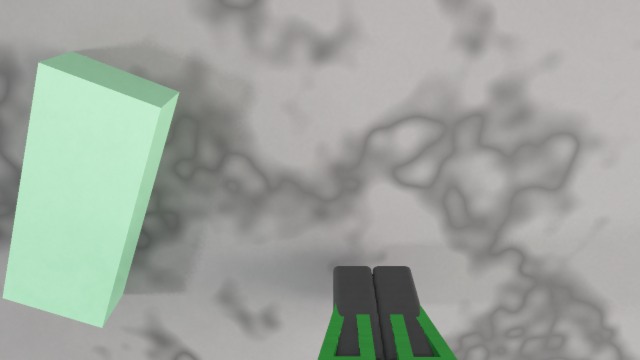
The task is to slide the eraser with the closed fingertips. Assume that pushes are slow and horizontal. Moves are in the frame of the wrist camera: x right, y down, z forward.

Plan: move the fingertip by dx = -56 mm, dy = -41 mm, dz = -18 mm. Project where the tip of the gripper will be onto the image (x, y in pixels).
[82, 103]

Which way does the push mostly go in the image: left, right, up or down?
left

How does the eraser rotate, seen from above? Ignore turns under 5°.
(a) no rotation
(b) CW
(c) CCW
c
